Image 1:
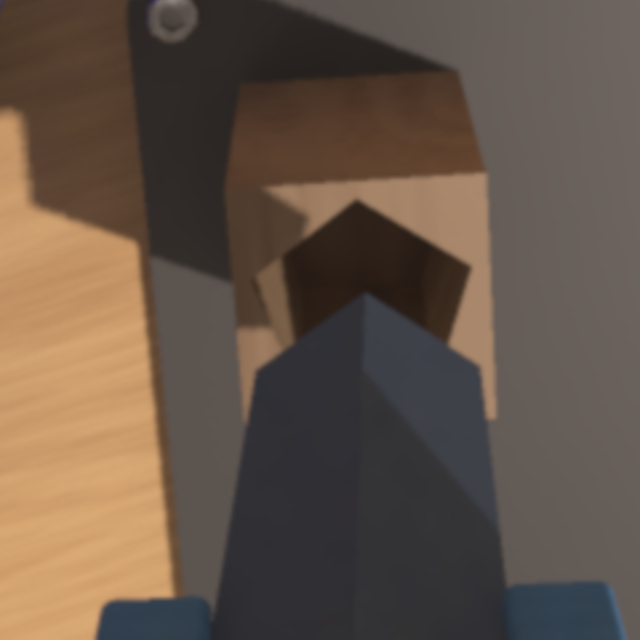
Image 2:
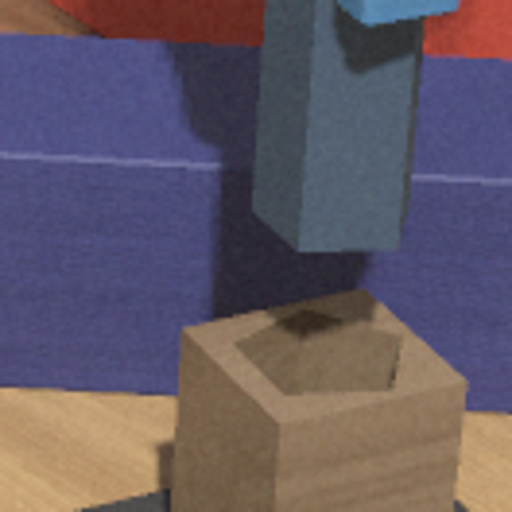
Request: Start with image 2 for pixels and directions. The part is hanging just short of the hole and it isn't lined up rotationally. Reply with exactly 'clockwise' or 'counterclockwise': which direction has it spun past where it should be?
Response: clockwise
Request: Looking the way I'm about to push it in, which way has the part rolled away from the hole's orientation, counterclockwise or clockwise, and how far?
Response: Clockwise, 2°.
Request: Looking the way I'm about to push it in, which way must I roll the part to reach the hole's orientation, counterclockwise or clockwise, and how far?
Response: Counterclockwise, 2°.
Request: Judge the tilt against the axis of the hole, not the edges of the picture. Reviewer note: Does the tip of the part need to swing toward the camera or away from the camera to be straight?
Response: The tip needs to swing 3° away from the camera.
